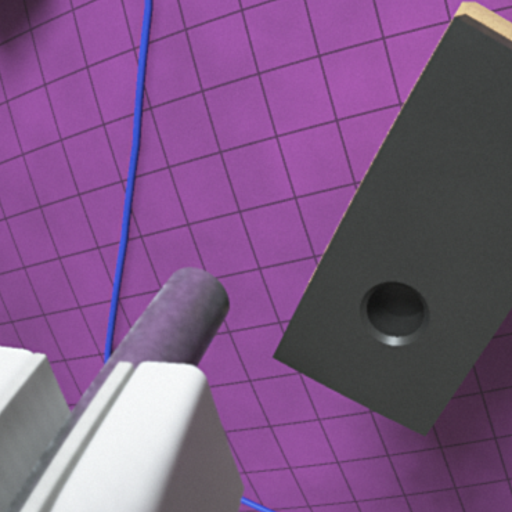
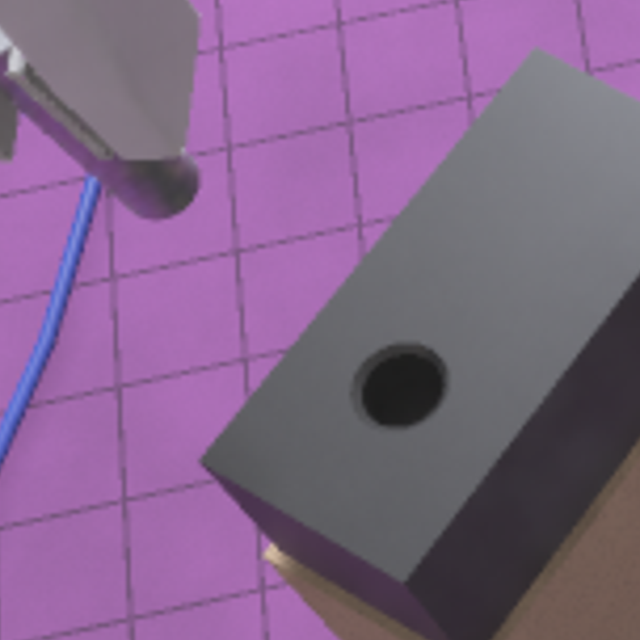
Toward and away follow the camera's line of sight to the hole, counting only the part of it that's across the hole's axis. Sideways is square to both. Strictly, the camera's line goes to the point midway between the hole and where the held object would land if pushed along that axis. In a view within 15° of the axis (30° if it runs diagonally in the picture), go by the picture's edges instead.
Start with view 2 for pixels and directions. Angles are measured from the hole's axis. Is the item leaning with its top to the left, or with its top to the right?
Top to the left

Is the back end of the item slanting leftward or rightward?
It slants leftward.

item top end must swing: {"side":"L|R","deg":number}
{"side":"R","deg":5}

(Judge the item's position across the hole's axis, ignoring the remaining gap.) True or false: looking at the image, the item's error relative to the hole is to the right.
False

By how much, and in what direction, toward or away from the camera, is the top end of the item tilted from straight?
6° toward the camera

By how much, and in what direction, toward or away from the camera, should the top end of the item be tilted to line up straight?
6° away from the camera

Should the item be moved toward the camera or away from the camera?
toward the camera

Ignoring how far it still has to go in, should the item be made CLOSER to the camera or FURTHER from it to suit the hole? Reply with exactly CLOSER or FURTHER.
CLOSER
